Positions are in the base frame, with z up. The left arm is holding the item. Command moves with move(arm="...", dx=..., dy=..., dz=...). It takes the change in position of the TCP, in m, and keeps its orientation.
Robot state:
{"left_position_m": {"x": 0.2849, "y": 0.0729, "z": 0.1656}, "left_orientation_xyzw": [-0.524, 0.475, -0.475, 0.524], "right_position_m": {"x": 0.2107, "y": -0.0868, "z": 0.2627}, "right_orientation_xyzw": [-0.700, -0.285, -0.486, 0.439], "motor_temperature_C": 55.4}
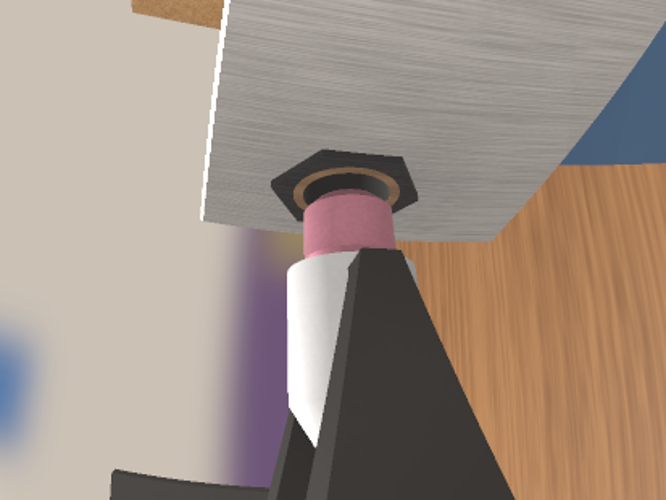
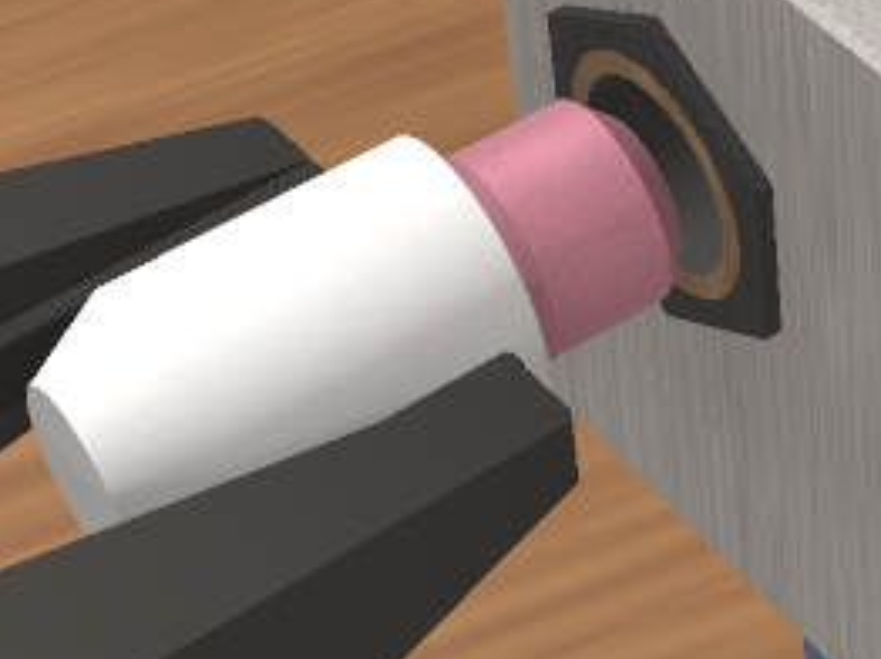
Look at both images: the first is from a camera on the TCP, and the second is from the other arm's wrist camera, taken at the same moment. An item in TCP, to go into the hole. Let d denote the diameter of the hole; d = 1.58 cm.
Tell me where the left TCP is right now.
{"x": 0.2849, "y": 0.0729, "z": 0.1656}
